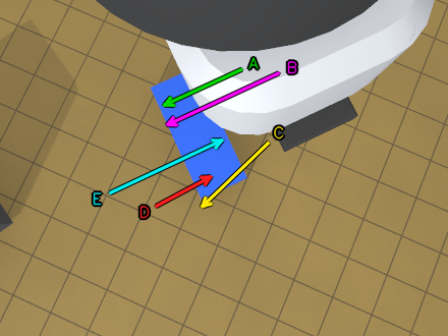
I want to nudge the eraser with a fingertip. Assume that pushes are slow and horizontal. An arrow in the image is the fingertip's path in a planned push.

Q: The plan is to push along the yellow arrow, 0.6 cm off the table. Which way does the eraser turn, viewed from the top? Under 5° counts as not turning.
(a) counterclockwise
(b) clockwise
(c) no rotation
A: b
